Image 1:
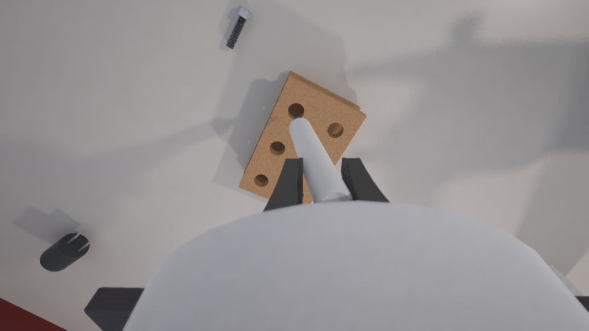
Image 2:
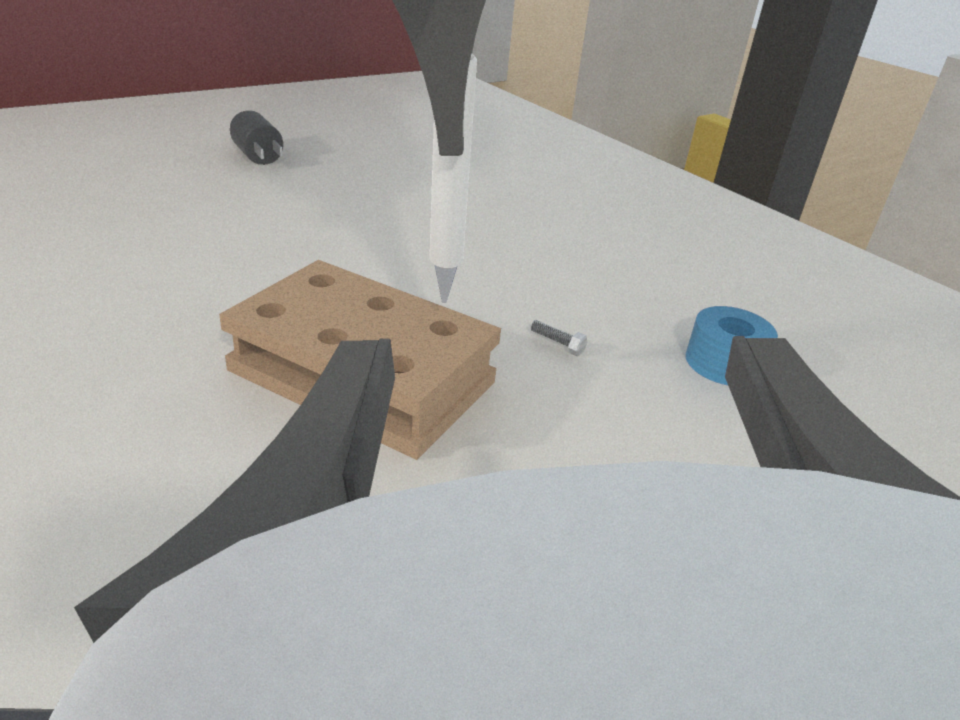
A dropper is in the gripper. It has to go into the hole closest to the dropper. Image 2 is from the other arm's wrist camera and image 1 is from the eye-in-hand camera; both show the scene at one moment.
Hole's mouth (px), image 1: [296, 111]
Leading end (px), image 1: [295, 117]
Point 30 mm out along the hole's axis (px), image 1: [295, 125]
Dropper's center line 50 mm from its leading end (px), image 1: [308, 147]
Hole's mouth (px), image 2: [443, 328]
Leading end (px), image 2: [444, 301]
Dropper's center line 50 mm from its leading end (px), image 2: [449, 191]
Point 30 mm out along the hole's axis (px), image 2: [448, 262]
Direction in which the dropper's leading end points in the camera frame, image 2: [-0.07, 0.73, 0.68]
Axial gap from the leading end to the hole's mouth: 12.1 mm
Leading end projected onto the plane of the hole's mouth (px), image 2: [442, 327]
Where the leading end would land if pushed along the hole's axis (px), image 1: [295, 112]

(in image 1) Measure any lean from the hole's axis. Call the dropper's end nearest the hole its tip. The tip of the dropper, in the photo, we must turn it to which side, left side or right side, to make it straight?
right

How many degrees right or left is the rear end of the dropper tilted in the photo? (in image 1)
8.5° right.

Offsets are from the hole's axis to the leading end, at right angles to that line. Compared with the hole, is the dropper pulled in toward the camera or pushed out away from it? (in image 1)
Pushed out
